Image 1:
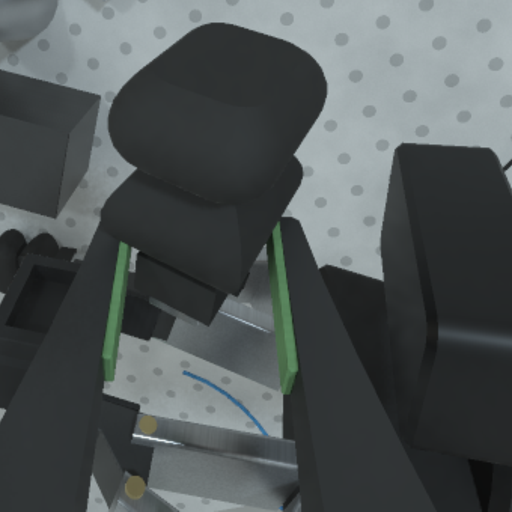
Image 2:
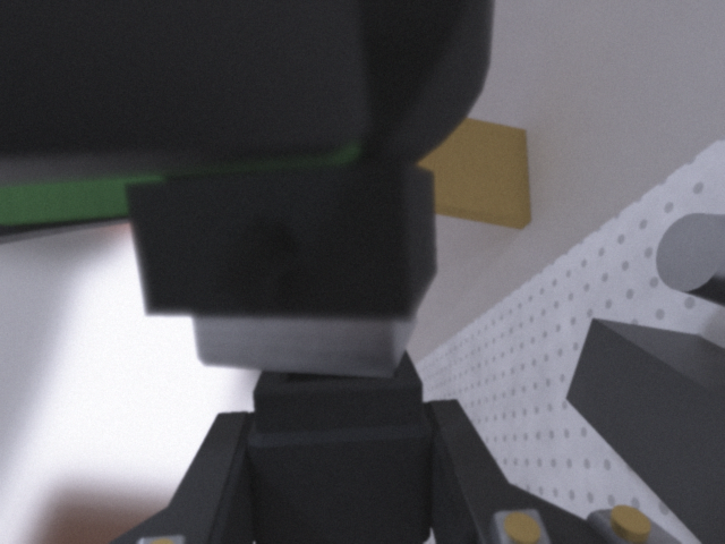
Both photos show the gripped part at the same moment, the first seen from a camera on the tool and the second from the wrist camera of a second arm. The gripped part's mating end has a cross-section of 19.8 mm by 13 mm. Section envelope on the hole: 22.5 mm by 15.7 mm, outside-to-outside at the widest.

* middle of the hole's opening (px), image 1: (47, 298)
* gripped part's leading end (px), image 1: (190, 289)
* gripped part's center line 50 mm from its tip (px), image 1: (219, 127)
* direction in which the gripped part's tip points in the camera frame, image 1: [-0.08, 0.79, 0.61]
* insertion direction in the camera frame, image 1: [-0.08, 0.81, 0.58]
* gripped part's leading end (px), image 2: (316, 348)
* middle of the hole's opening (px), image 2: (338, 364)
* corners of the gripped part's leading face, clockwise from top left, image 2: (204, 366), (264, 328), (413, 332), (391, 377)
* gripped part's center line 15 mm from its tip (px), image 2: (304, 205)
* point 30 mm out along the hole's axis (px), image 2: (332, 215)
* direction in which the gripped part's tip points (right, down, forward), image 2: [0.06, 0.98, 0.17]
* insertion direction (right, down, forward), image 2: [0.03, 0.99, 0.17]
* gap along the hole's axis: 17.4 mm
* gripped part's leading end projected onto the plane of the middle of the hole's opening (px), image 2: (323, 495)
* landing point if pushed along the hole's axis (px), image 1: (183, 332)

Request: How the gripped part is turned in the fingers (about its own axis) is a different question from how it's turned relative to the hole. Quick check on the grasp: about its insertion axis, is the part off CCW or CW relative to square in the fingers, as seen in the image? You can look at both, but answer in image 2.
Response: CW

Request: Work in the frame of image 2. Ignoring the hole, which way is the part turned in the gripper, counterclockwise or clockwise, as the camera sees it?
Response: It's turned clockwise in the gripper.

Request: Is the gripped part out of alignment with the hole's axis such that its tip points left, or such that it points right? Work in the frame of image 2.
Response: right

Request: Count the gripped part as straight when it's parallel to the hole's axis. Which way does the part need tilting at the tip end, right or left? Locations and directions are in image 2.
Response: Left

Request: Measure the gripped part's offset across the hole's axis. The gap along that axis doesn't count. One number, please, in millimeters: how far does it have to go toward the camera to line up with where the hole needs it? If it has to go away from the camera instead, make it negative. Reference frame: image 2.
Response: -38.8 mm

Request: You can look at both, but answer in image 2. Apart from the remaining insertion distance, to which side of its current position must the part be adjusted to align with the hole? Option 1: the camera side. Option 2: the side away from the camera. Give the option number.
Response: 2

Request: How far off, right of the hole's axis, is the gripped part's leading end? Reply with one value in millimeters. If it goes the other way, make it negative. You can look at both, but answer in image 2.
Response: -2.9

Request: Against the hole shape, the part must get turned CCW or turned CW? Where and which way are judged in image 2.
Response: CCW

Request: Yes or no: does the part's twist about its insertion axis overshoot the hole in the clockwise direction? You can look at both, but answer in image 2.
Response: Yes

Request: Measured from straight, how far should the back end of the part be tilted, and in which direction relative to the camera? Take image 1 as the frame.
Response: 2°, away from the camera

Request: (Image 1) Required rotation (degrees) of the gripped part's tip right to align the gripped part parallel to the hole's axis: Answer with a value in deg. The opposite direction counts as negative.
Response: 0

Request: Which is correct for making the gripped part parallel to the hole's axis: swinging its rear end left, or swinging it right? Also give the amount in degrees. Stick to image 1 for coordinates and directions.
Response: 0 deg
